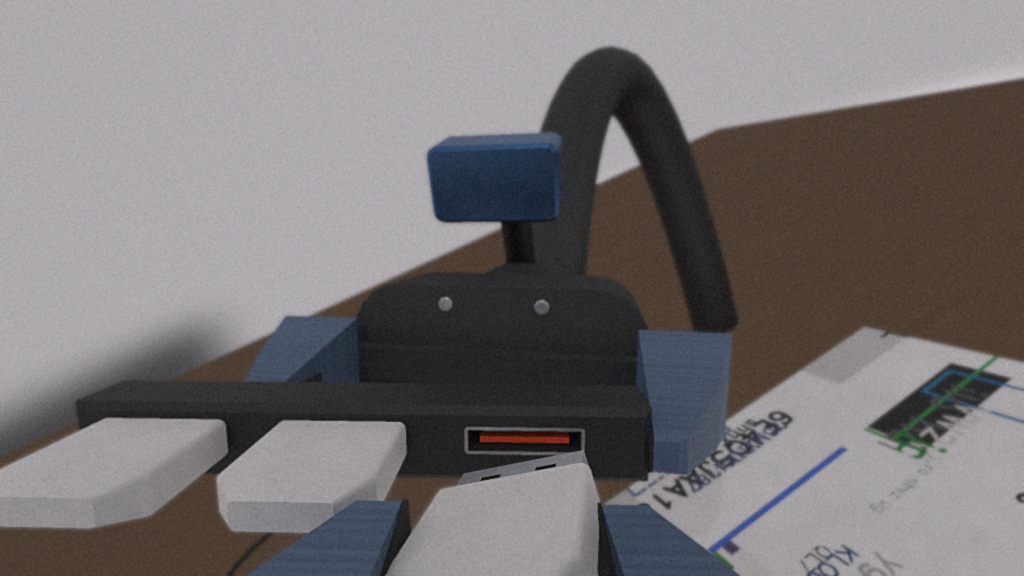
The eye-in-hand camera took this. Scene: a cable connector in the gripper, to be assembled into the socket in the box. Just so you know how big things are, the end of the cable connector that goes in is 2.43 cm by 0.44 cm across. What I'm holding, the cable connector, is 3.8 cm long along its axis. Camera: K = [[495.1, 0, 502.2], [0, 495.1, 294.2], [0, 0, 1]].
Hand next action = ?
Swing the cable connector's tail end 11° to the right, pivoting on its tip. Turn it 17° clockwise, as seen from its tail end. Then push it straight in.

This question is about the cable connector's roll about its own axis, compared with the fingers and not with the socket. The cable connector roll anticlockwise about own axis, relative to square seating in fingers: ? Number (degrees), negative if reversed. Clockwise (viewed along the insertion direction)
18
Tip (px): [525, 472]
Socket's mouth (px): [524, 441]
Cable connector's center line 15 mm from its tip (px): [509, 517]
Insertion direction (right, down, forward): [0.03, -0.15, 0.99]
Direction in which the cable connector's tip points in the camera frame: [0.22, -0.14, 0.97]
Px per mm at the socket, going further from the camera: 4.3
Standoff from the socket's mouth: 13 mm
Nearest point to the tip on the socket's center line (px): [525, 472]
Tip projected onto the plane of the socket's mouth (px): [524, 441]
